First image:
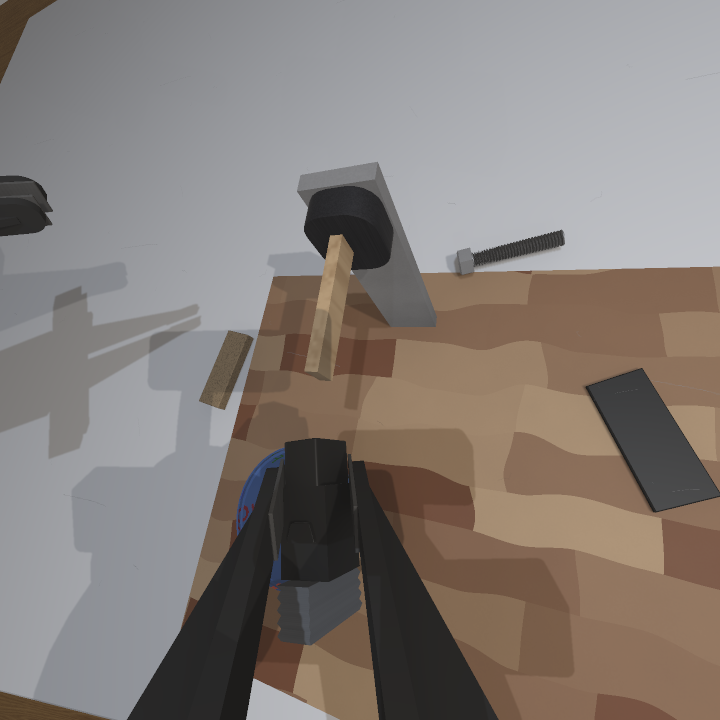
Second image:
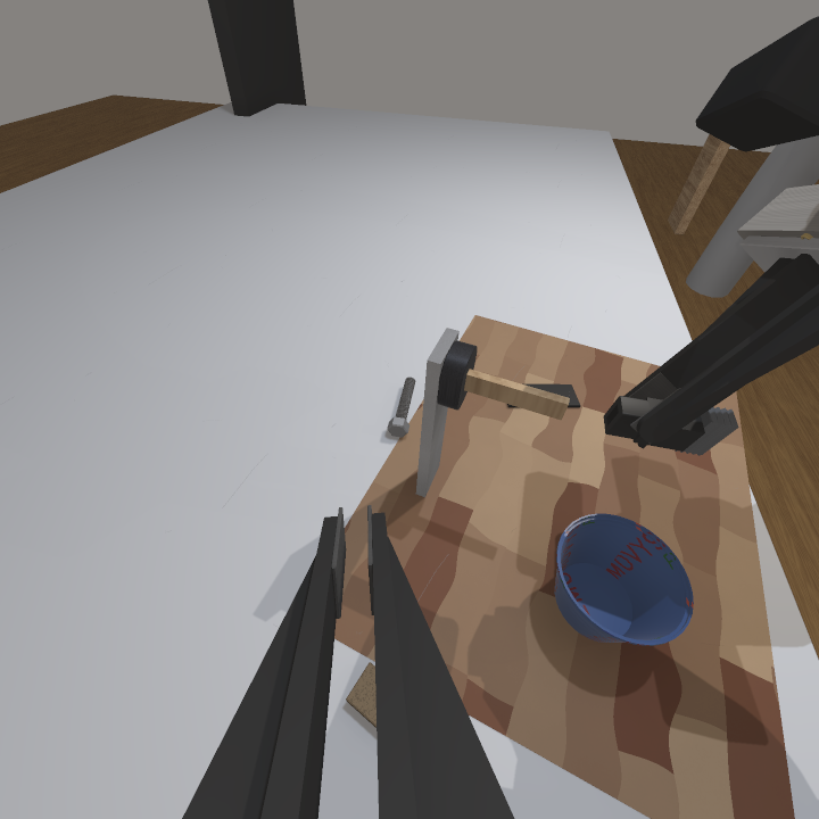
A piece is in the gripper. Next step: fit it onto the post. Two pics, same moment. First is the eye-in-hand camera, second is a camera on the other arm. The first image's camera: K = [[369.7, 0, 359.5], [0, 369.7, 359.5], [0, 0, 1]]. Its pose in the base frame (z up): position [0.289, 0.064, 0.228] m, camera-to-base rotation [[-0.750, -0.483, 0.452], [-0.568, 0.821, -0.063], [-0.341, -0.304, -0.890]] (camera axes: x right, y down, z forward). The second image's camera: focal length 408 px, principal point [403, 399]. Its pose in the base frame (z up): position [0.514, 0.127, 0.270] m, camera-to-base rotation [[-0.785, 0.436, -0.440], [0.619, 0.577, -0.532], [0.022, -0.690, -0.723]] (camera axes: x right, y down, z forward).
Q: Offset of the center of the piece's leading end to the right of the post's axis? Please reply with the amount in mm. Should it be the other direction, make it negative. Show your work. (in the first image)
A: Leading end at [316, 441], post at [318, 376]
Gap along the axis ≈ 22.4 mm
Pushed straight on, it lands at [327, 375]
Its miss has a component of 9.0 px right
Scale that way ≈ 2.87 px/mm
Offset = 9.0 / 2.87 = 3.1 mm
=> 3.1
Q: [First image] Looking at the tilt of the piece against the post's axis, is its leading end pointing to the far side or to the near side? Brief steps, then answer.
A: If it were straight, the piece would be seen about 88° from end-on
It's seen about 84° from end-on
Its back end leans 88 - 84 = 4° to the near side, so its leading end points to the far side
=> Far side
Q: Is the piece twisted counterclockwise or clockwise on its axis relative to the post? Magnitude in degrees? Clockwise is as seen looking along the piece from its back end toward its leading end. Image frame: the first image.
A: Counterclockwise, 7°
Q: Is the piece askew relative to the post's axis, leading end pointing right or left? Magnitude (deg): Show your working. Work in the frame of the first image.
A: Leading end at [316, 441]
50 mm back along its center line: [323, 617]
If it were straight, that would be at [286, 614]
The difference has a component of 36.5 px right
At about 3.44 px/mm, that's 36.5 / 3.44 = 10.6 mm
Its back end leans asin(10.6 / 50) = 12° that way, so its leading end points left
=> Left, 12°
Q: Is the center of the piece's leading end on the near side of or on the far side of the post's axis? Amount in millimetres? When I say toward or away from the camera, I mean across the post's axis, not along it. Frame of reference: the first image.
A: Near side, 3.3 mm
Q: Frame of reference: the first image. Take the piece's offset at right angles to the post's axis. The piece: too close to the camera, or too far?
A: Too close
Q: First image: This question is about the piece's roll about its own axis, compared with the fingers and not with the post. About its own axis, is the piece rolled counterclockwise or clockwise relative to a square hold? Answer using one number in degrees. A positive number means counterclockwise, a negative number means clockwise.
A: 30
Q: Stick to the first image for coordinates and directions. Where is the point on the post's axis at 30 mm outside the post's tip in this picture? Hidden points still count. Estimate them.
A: [303, 463]
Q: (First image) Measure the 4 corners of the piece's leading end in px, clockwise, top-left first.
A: [283, 442], [315, 437], [346, 440], [317, 444]
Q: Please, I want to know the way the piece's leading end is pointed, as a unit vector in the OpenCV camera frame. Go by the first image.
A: [-0.08, -0.95, 0.31]
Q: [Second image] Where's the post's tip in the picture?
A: [565, 409]
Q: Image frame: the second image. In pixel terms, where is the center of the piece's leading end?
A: [612, 415]
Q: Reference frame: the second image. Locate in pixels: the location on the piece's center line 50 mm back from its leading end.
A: [714, 433]
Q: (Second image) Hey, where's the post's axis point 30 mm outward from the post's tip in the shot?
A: [626, 427]
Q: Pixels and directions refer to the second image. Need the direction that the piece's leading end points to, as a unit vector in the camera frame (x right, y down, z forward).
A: [-0.98, -0.18, 0.08]
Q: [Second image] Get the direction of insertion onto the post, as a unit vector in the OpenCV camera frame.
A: [-0.92, -0.30, 0.26]
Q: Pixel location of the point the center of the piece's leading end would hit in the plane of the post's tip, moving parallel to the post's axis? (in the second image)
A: [567, 402]
